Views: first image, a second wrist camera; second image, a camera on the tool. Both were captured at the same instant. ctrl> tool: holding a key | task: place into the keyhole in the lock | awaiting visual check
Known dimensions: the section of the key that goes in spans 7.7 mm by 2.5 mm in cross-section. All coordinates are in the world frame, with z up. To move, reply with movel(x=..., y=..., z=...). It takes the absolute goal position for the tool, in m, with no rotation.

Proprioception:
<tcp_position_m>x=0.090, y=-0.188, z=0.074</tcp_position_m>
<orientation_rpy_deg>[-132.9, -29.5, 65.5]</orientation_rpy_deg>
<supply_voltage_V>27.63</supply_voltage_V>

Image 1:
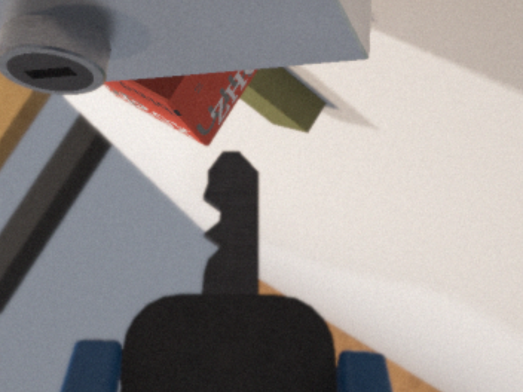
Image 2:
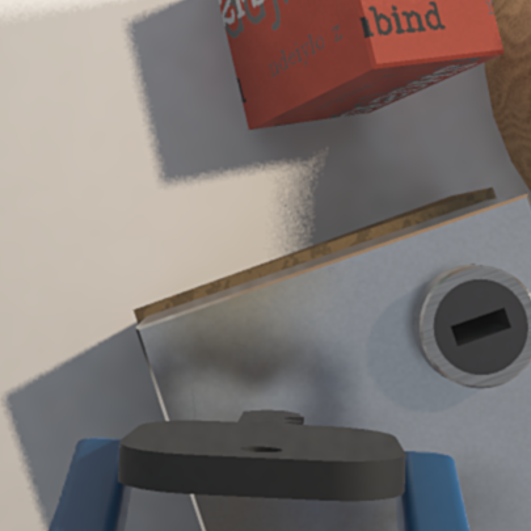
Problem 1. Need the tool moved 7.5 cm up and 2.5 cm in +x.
movel(x=0.115, y=-0.188, z=0.149)
